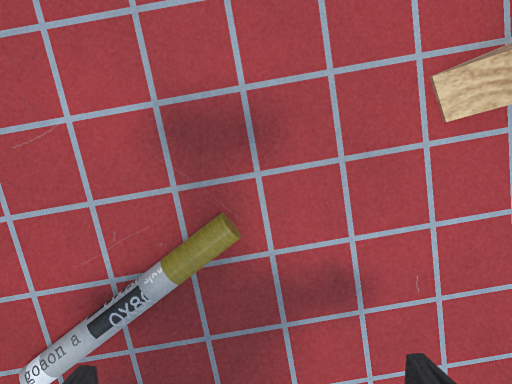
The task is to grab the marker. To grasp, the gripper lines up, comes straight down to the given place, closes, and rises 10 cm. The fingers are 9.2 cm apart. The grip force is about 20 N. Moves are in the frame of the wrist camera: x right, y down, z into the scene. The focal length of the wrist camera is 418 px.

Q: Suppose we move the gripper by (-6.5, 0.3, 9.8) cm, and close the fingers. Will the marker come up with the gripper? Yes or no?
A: Yes
